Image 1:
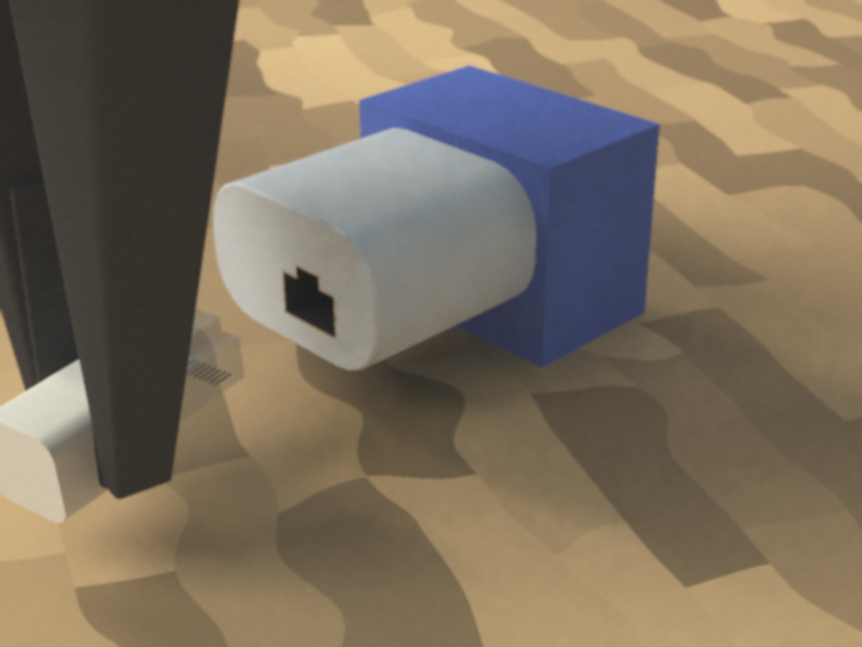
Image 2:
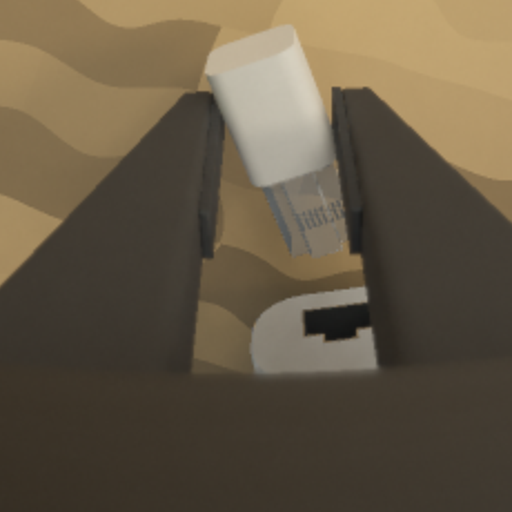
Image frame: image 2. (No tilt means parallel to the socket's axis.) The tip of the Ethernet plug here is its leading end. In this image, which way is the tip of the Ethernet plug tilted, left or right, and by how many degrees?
Right, 11 degrees
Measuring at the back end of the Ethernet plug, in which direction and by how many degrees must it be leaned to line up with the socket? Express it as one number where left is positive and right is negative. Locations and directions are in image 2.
-11°
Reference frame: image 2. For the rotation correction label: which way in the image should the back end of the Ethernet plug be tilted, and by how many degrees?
Right, 11°
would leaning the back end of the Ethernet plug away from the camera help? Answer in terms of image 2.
no
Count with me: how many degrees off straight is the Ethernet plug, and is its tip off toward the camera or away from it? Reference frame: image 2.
3 degrees, toward the camera.
